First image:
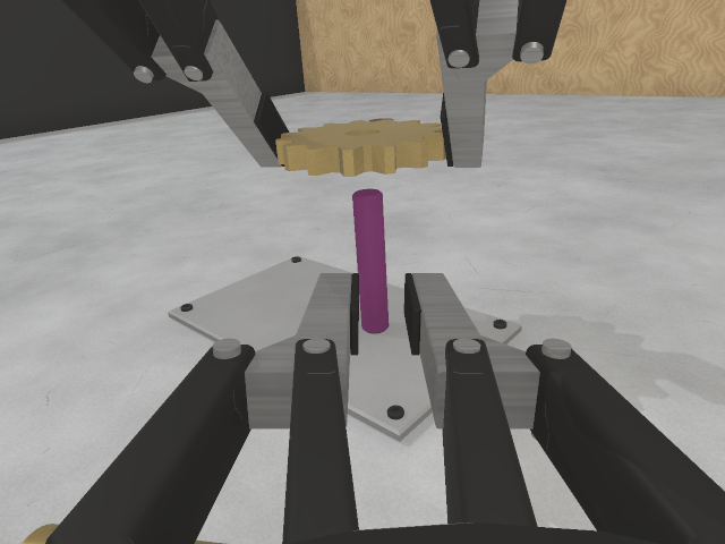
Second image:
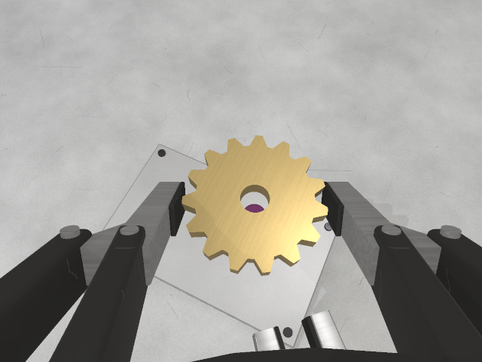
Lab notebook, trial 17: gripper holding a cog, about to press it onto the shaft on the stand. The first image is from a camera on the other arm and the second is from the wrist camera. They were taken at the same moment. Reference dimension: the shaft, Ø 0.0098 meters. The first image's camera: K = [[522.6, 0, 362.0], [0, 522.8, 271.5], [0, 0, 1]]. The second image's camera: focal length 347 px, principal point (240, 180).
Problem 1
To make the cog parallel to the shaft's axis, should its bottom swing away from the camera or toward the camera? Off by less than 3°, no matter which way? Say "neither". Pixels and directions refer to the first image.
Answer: neither

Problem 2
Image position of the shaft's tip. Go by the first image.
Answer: (367, 192)

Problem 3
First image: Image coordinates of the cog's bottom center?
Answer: (363, 155)

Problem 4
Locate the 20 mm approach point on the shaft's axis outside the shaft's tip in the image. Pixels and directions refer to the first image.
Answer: (363, 128)

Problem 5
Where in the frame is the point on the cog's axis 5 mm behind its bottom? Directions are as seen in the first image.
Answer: (362, 139)

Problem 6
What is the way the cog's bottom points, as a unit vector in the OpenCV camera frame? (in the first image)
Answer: [0.06, 0.91, 0.41]

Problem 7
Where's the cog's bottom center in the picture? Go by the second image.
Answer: (254, 204)

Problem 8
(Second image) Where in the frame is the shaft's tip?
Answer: (254, 214)

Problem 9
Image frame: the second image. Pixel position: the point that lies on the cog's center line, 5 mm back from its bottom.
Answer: (254, 200)

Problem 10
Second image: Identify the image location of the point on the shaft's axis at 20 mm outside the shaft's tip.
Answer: (256, 197)

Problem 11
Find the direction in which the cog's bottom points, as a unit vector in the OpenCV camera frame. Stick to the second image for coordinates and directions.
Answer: [-0.01, 0.40, 0.92]

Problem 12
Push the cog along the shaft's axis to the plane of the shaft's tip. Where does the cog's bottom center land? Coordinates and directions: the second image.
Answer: (253, 214)

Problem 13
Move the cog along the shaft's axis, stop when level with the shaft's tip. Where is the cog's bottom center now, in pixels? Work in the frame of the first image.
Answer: (365, 192)
